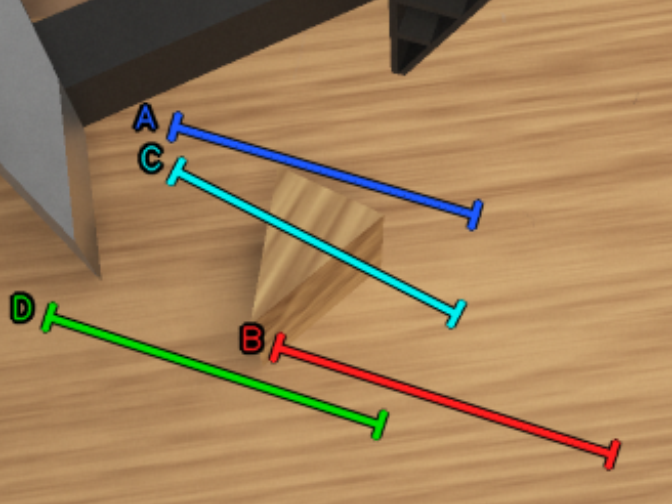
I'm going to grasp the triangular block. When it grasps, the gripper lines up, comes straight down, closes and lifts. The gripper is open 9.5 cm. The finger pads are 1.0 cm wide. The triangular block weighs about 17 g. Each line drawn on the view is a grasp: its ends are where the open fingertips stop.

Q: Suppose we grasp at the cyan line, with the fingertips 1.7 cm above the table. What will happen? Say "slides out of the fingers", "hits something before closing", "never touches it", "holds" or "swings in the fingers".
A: holds
